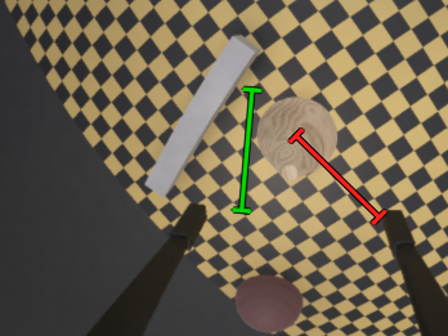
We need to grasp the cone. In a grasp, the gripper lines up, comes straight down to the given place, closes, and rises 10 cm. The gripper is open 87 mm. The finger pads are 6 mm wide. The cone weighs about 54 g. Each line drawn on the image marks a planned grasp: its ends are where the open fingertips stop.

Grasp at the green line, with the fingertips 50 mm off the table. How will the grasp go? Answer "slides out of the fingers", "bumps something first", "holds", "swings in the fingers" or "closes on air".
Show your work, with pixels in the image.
Open fingertips: [241, 210] and [252, 89]
Way in: clear.
Between the pads: nothing. They close 15 mm to the side of it.
Answer: closes on air
